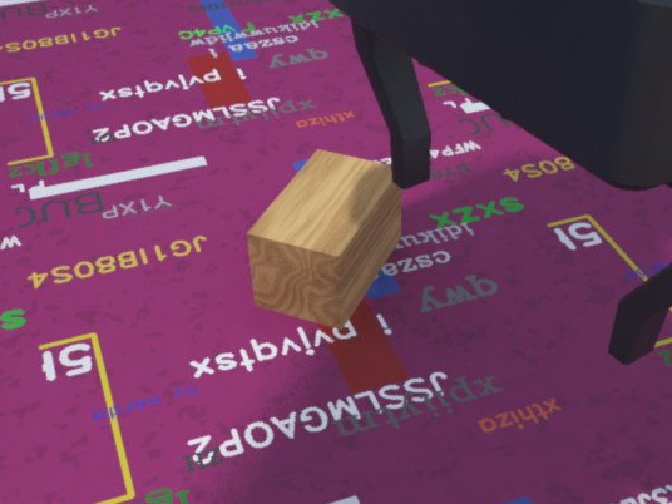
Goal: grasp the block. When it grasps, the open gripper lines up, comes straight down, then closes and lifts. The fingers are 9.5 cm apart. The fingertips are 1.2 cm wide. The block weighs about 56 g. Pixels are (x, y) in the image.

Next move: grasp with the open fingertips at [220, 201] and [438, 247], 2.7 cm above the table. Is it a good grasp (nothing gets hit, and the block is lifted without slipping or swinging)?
Yes.
